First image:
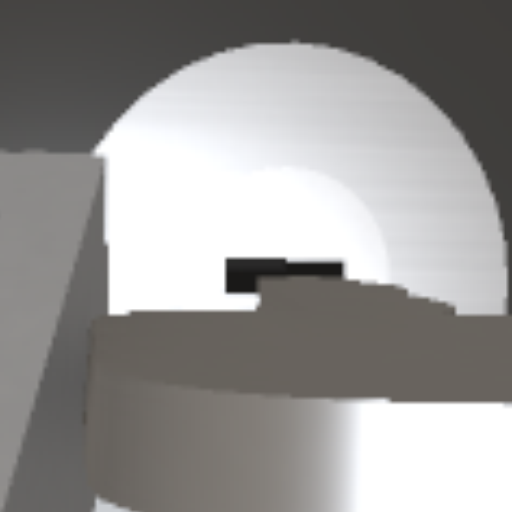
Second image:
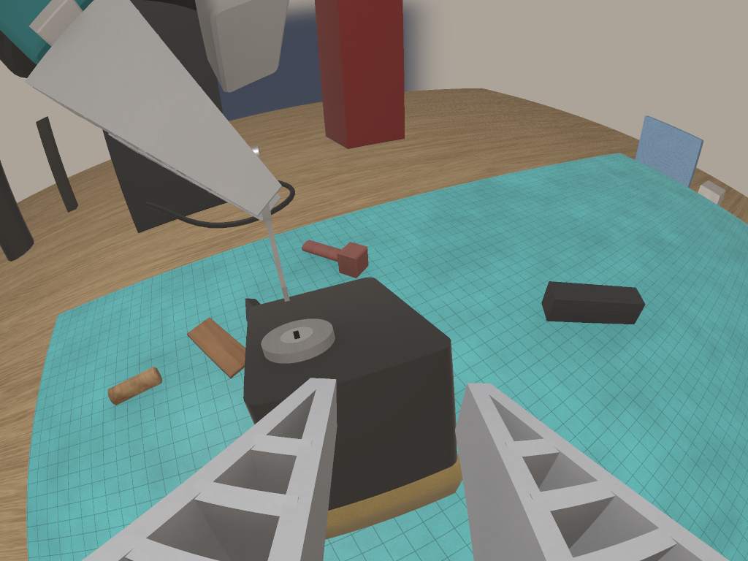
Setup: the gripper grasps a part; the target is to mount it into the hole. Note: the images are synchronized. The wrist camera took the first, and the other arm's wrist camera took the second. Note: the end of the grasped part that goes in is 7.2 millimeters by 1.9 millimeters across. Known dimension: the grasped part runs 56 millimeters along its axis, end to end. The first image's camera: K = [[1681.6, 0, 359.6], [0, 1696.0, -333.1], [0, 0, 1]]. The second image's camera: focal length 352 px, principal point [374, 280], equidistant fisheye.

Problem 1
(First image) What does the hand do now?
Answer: It's lined up and straight, so push it straight in.
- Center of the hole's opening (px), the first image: [285, 277]
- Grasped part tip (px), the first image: [317, 294]
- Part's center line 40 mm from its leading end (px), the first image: [491, 387]
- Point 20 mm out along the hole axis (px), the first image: [333, 302]
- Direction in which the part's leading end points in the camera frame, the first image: [-0.16, 0.28, 0.95]
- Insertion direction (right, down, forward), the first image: [-0.16, 0.28, 0.95]
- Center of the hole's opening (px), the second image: [296, 334]
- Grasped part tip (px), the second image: [287, 300]
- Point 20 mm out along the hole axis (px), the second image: [283, 286]
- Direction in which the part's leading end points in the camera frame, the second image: [0.16, 0.94, 0.31]
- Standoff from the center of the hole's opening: 14 mm
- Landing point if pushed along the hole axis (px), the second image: [296, 334]
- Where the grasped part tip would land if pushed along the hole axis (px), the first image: [285, 278]
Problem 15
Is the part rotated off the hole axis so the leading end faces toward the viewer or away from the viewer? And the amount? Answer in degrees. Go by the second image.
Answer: 0°
